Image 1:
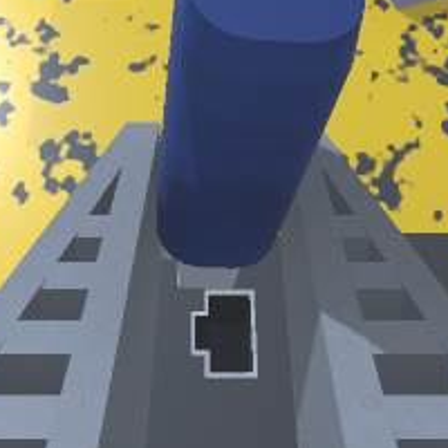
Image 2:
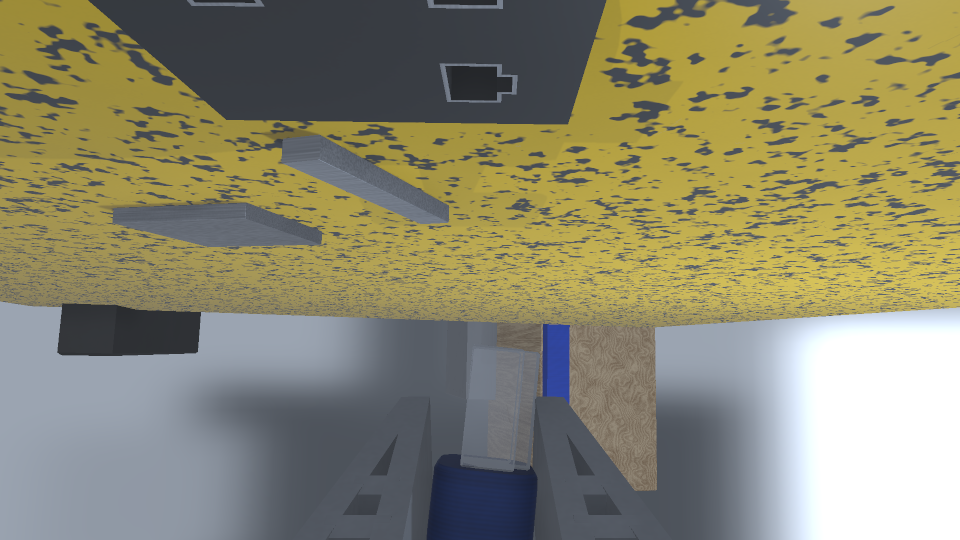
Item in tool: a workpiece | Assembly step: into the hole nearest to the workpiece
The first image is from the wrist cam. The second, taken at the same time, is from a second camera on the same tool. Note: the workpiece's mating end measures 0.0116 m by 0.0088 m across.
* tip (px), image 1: [205, 241]
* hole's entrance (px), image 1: [230, 332]
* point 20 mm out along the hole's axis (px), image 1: [234, 288]
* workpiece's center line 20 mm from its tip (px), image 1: [221, 172]
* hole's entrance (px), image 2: [472, 84]
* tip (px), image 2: [497, 348]
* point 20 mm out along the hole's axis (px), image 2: [469, 221]
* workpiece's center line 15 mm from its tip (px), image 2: [486, 463]
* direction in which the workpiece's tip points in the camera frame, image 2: [0.10, -0.98, 0.17]
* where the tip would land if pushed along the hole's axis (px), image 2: [502, 84]
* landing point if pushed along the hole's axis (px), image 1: [203, 333]
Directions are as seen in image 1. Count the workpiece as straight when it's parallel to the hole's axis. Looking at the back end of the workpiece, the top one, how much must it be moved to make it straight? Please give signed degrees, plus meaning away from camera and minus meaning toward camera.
+2°
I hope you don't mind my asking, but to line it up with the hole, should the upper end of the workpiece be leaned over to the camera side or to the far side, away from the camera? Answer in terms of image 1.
Far side
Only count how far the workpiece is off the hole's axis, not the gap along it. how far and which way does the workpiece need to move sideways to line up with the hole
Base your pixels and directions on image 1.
4.3 mm right
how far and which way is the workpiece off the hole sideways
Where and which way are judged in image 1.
4.3 mm left
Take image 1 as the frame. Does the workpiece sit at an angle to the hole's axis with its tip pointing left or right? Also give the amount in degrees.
5° left
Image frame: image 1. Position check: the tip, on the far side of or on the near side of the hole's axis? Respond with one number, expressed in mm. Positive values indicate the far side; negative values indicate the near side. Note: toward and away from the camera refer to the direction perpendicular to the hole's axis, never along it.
-0.4
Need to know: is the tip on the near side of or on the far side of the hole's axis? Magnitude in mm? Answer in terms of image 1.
0.4 mm to the near side
